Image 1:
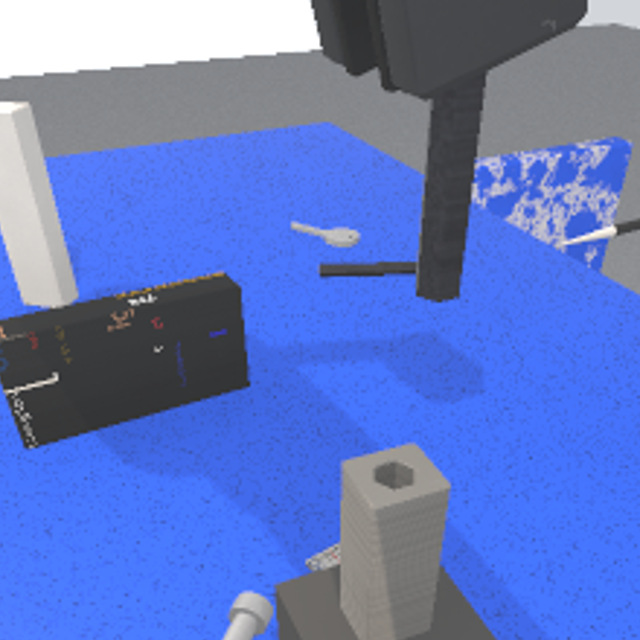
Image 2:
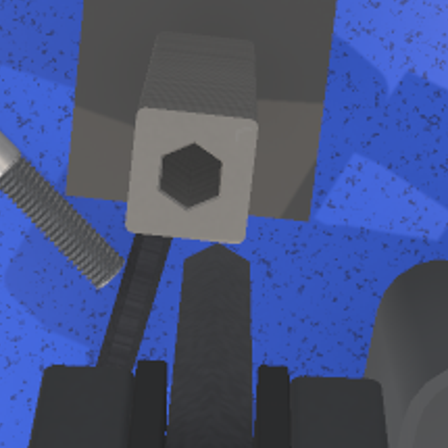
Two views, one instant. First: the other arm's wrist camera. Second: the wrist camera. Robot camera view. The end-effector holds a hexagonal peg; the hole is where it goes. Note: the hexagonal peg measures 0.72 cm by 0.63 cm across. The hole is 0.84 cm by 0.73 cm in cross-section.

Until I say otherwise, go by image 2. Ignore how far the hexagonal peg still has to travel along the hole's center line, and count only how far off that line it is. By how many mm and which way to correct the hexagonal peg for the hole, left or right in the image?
3.5 mm left

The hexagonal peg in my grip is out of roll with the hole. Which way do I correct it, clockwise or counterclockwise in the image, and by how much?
Clockwise, by 4°.

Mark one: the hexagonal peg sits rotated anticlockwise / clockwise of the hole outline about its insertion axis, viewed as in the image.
anticlockwise

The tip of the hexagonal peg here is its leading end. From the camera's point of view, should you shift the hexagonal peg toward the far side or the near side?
The far side
